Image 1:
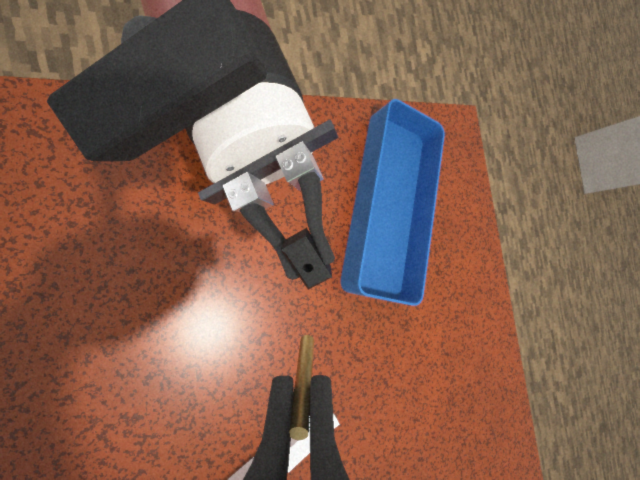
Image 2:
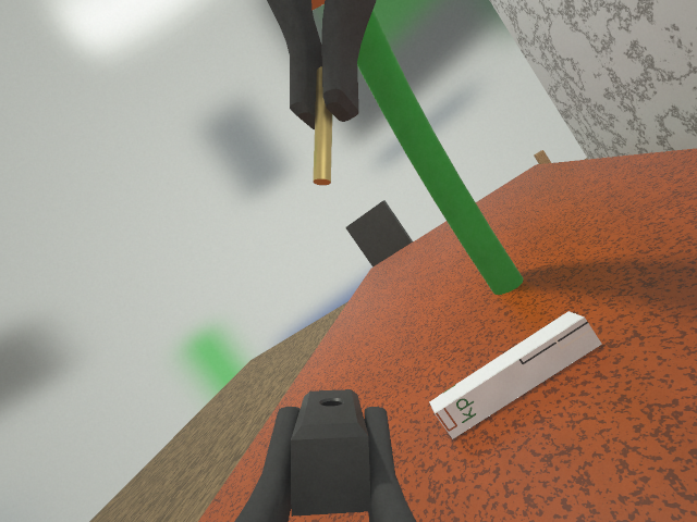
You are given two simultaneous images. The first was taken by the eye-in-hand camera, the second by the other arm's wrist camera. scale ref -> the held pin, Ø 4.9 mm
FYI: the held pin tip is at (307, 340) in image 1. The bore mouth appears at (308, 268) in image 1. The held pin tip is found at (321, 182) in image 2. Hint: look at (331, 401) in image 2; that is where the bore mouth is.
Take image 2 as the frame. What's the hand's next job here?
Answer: Tilt the held pin's rear end 3° left, pivoting on its tip. Move the held pin 2 mm right. Then slide it straight in.
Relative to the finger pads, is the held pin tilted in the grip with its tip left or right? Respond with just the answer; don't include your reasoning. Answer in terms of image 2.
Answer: left
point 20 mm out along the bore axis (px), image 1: (307, 287)
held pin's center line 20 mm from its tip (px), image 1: (302, 389)
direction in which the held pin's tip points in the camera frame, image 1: [0.02, -0.38, 0.92]
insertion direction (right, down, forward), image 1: [-0.01, -0.36, 0.93]
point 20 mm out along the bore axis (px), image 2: (330, 321)
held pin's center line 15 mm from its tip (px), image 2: (323, 130)
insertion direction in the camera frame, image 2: [0.03, 0.99, -0.12]
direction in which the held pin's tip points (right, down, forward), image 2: [-0.02, 0.99, -0.12]
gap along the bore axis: 58 mm
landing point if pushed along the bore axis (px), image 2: (325, 402)
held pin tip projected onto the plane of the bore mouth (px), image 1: (310, 266)
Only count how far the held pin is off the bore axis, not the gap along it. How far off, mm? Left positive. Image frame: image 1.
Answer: -1 mm
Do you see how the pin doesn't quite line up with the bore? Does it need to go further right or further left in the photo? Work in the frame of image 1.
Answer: It needs to go further left.
